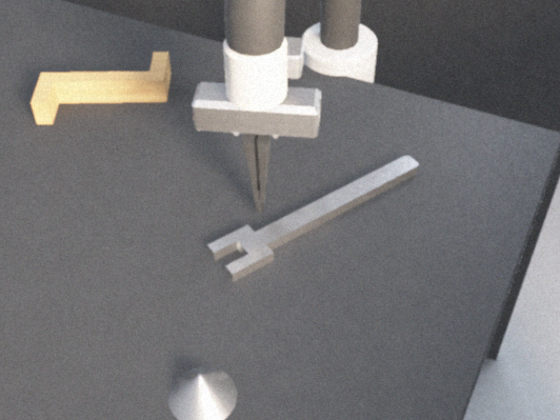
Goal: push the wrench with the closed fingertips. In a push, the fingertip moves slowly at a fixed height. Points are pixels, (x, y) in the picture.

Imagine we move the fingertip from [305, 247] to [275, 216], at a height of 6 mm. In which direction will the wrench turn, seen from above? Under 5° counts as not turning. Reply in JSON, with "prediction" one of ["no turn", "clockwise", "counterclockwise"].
{"prediction": "clockwise"}
